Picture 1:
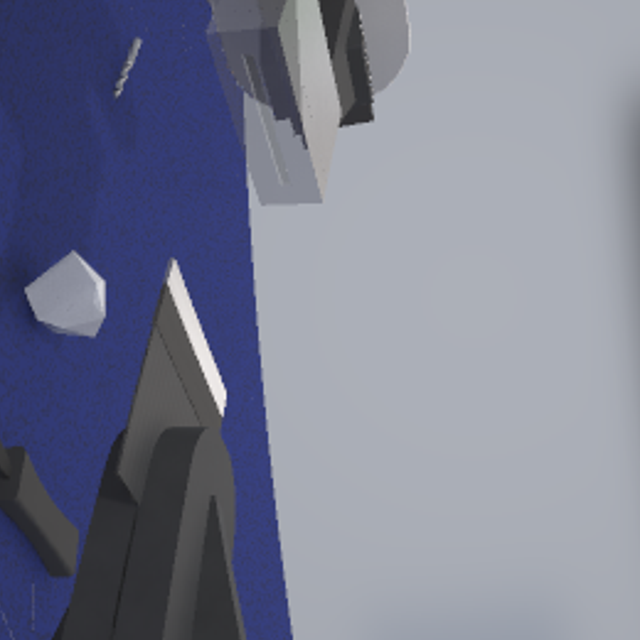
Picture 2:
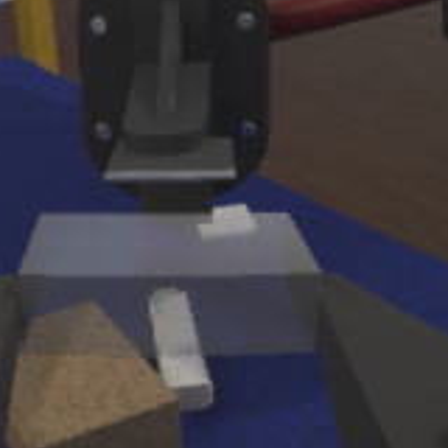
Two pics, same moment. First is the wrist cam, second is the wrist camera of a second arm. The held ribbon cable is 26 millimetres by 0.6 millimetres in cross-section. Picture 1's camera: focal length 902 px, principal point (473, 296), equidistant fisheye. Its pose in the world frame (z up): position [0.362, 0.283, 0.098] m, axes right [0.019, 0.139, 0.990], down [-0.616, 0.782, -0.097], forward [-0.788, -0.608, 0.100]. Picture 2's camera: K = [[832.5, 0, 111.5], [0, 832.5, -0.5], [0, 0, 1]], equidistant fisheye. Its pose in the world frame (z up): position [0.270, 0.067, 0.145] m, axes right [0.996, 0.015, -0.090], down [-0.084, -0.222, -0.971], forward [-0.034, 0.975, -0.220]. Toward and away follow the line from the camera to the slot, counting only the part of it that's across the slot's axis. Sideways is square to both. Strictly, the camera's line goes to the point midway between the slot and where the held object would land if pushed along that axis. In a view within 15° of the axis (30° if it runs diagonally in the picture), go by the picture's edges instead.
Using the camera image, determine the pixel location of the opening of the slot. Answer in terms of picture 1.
(267, 124)

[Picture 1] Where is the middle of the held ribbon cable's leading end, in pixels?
(200, 331)

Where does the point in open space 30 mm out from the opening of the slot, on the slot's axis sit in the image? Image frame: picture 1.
(227, 271)

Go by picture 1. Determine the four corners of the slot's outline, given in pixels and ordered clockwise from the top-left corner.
(244, 56), (252, 56), (289, 183), (282, 184)

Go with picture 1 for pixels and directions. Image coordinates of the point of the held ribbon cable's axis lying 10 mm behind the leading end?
(186, 396)

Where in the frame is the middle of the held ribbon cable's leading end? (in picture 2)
(169, 178)

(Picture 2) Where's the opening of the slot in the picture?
(164, 249)

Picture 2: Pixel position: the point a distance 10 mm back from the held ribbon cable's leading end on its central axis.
(171, 163)

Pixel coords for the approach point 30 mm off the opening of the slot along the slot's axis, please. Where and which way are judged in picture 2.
(158, 192)

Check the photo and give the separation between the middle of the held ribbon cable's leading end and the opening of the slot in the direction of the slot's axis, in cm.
4.2

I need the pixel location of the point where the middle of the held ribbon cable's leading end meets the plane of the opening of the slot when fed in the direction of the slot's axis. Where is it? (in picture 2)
(180, 253)

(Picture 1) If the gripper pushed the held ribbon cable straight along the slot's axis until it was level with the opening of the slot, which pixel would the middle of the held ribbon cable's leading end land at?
(260, 112)

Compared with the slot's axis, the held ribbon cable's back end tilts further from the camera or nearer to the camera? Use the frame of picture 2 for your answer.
nearer

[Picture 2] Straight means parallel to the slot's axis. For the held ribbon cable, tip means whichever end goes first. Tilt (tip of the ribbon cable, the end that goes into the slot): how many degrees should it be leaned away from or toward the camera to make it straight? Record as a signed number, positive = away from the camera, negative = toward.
-3°

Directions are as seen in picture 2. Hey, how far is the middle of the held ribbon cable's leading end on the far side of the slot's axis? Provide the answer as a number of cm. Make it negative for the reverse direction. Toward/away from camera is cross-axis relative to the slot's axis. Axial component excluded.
0.1

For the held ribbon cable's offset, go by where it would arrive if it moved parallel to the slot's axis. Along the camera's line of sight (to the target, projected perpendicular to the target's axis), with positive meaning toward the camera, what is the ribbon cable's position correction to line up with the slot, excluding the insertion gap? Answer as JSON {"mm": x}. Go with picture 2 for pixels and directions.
{"mm": 1}

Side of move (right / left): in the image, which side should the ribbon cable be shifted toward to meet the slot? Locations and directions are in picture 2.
Left

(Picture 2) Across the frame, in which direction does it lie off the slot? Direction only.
right

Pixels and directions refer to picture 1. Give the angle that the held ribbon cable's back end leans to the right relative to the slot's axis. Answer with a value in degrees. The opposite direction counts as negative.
1

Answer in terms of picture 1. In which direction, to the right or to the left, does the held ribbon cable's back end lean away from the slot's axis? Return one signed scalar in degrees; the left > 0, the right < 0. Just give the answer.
-1
